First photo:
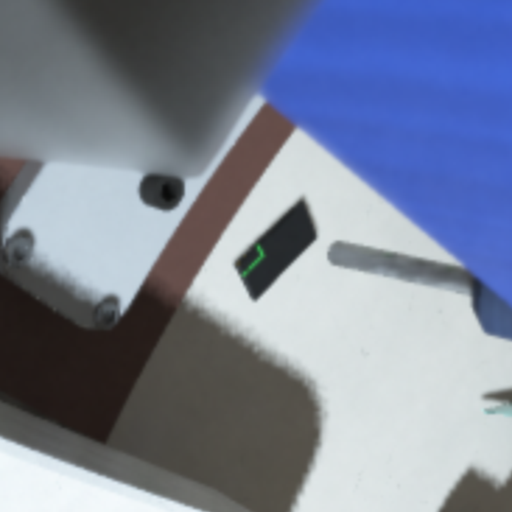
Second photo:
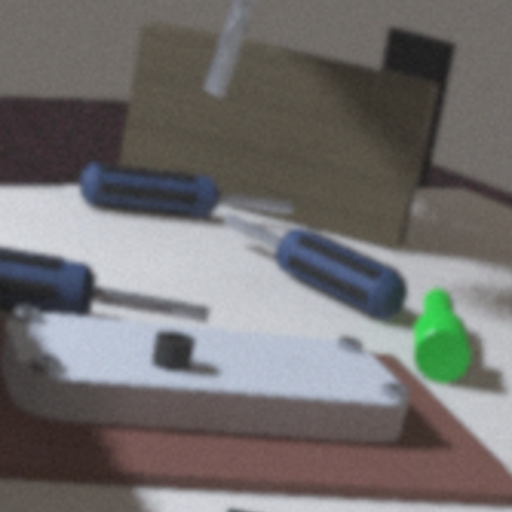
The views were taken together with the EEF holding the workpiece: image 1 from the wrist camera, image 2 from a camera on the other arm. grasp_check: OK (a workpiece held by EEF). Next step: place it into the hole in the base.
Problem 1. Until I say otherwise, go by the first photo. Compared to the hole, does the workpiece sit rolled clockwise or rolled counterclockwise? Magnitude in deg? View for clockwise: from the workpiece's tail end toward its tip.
Unclear from this view: probably between 21° clockwise and 21° counterclockwise. I'd look again from closer, or from another side.
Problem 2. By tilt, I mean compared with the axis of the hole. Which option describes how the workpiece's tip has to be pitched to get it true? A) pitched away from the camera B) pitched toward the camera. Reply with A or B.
A
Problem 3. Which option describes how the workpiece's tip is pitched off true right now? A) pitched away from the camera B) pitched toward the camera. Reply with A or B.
B
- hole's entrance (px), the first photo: (169, 191)
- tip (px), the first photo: (333, 252)
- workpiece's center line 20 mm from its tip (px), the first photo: (424, 271)
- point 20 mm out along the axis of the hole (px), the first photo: (219, 205)
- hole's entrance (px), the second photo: (175, 337)
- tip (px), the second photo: (213, 92)
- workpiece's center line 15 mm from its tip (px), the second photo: (236, 27)
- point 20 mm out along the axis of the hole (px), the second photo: (191, 253)
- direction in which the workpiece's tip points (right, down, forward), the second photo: [-0.27, 0.84, 0.48]
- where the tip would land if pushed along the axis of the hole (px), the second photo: (169, 338)
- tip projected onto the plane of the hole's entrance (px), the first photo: (168, 200)
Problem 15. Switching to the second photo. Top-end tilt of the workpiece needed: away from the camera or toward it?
The top end needs tilting 4° away from the camera.
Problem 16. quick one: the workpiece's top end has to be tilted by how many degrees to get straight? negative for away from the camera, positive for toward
-4°
